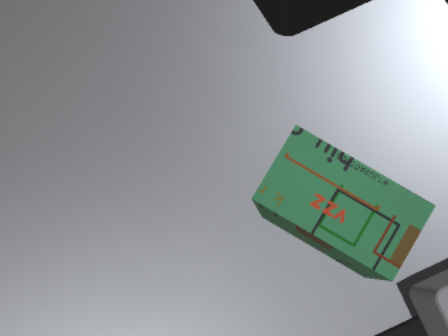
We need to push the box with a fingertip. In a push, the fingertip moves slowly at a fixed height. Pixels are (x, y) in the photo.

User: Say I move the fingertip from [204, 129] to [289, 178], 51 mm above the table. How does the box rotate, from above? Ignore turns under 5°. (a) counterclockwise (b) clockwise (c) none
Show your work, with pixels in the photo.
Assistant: In the photo, it goes mostly right.
The center of mass is at [335, 212]. Projected to the push's height, it's at [338, 208].
The push's line passes through the center of mass.
Pushing right, through the center of mass, slides it with almost no turn.
Answer: c
